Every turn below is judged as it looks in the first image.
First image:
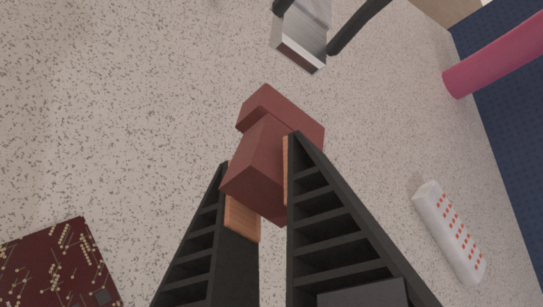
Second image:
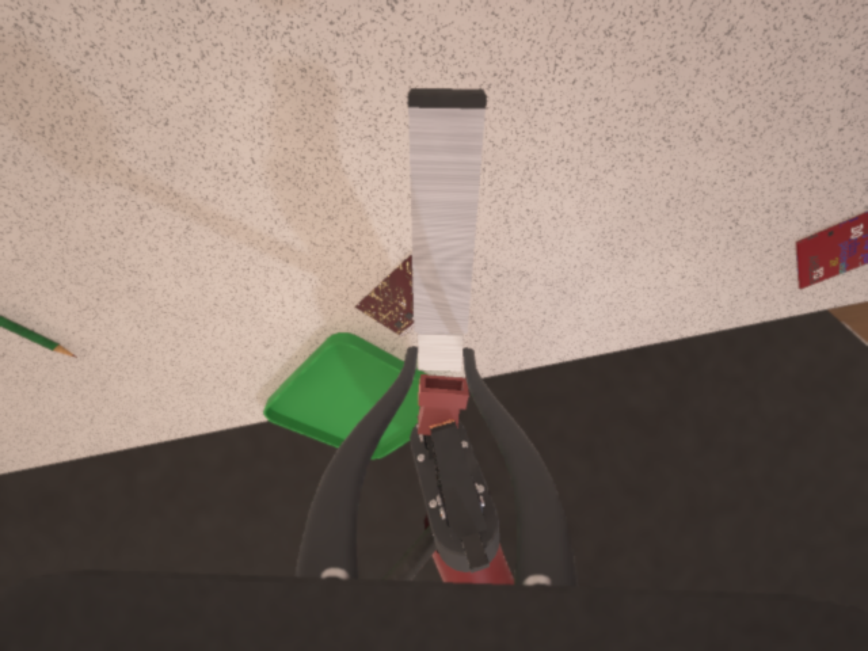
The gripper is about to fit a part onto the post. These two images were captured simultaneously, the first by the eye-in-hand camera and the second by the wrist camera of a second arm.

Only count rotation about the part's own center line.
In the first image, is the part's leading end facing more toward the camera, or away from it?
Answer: away

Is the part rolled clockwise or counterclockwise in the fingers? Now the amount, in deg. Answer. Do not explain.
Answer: 15 degrees counterclockwise
